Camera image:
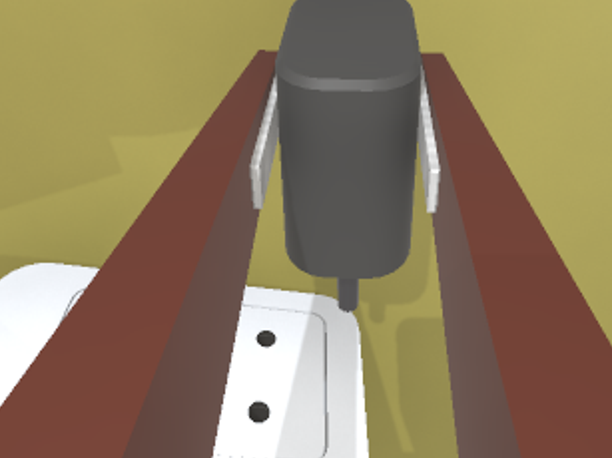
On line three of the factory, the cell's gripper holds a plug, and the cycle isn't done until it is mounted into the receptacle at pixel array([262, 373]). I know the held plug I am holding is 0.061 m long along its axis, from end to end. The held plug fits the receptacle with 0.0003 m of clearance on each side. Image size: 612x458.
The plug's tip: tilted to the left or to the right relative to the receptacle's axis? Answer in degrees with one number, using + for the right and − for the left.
11
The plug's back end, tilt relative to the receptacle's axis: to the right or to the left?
Left
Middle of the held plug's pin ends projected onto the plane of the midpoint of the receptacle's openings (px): (322, 371)
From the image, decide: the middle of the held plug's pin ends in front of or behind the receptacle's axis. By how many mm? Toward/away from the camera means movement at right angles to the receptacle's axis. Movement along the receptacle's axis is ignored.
4.3 mm behind
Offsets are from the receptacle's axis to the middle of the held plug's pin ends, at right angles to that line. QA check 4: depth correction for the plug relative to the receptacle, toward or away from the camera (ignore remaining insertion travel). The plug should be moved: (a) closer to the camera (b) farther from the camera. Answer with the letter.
a
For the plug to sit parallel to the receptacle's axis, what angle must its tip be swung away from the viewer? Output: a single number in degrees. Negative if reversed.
-7
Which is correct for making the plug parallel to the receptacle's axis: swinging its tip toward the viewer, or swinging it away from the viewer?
Toward
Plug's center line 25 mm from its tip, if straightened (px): (372, 176)
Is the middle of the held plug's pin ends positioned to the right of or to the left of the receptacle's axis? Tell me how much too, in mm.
13.9 mm right
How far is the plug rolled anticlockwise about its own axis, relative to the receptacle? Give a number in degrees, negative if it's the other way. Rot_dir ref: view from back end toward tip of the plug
-4
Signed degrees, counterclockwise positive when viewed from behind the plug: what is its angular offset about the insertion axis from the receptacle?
-4
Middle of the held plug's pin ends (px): (349, 268)
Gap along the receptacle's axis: 32.5 mm
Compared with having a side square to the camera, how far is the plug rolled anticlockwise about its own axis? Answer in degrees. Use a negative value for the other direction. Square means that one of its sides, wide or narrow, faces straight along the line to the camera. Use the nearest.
-1
